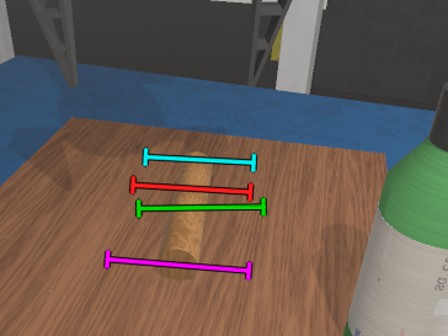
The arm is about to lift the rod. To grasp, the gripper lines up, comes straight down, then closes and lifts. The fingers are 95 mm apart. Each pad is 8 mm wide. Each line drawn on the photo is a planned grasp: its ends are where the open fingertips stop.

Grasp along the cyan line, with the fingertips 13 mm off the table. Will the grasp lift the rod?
No.
